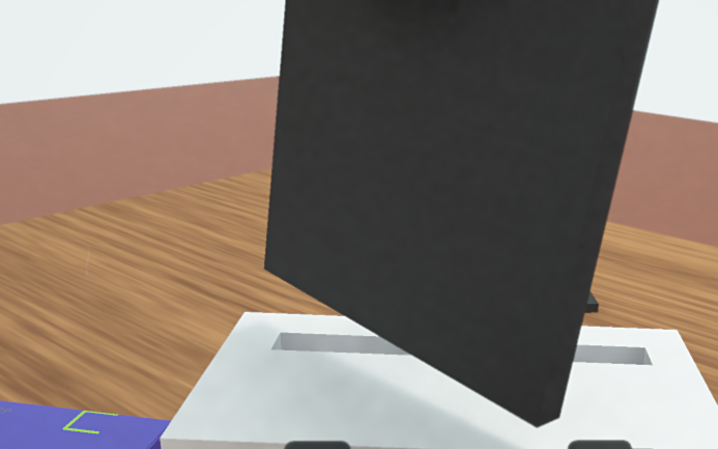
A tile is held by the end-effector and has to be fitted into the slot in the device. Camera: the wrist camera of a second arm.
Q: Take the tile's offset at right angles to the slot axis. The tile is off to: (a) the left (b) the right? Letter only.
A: a
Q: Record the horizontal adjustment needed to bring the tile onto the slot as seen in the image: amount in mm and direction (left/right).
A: 11.9 mm right
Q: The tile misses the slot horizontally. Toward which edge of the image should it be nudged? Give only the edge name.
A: right
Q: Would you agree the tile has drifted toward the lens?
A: Yes
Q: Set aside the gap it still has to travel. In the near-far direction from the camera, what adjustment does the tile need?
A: Move it farther from the camera.
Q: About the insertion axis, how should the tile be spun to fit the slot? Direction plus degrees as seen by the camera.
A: CCW 43°
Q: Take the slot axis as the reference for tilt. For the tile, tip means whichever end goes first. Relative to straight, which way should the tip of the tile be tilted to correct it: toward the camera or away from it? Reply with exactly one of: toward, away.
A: away
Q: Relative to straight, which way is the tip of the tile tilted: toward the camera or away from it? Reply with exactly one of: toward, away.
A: toward
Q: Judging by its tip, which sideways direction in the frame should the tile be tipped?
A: Right
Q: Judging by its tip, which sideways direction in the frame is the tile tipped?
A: Left
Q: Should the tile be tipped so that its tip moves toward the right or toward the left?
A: Its tip should move toward the right.
